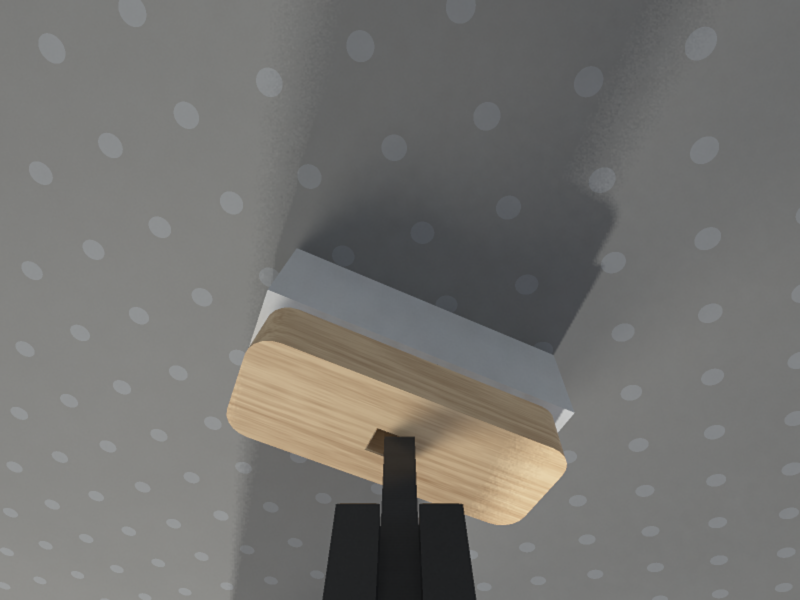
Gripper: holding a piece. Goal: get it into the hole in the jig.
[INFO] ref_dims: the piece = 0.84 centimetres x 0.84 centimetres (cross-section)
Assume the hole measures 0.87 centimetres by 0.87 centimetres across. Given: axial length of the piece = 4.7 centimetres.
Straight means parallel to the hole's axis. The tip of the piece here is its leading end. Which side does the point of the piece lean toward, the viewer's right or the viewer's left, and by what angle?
The viewer's left, 4°
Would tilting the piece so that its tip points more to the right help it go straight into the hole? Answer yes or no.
yes
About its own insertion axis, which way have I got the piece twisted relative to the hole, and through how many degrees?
Counterclockwise, through 23 degrees.
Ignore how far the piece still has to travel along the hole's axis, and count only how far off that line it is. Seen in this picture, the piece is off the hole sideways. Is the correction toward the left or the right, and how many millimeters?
Toward the left, 4 mm
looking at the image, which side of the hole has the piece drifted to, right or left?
right
